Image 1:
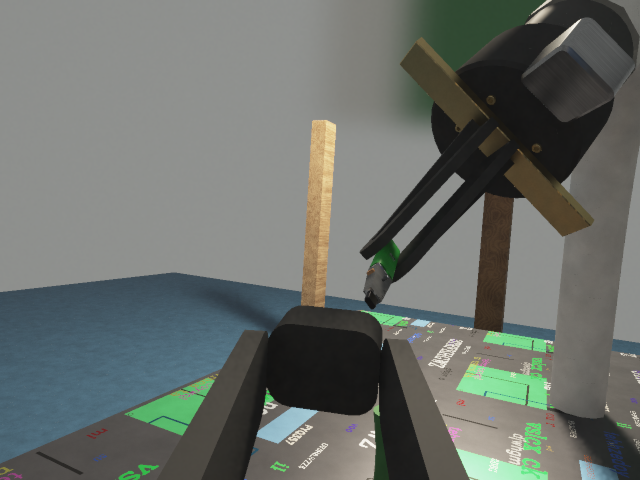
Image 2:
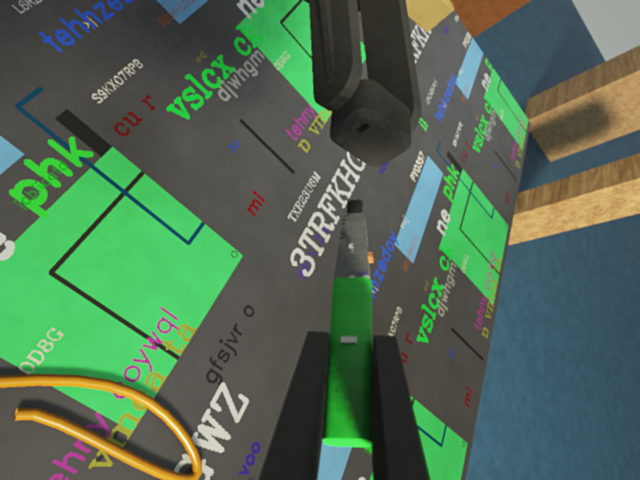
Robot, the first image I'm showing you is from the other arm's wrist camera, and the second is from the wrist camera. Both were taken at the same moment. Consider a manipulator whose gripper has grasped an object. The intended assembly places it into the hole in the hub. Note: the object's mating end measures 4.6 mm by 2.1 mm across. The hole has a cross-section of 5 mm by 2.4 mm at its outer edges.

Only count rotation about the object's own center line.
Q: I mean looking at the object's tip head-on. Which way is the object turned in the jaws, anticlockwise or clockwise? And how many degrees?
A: clockwise, 8.6°
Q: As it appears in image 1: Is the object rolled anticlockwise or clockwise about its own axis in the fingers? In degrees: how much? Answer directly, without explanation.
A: clockwise, 8.6°
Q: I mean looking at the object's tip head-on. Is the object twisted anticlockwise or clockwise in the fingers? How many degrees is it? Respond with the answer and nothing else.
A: clockwise, 8.6°
